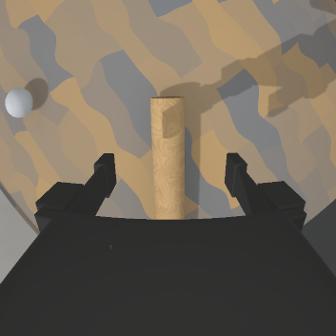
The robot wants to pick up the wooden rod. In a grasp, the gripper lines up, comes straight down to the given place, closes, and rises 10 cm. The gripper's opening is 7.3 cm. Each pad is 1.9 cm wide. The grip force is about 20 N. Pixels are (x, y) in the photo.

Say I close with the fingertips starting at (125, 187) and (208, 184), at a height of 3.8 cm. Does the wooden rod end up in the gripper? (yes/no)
no
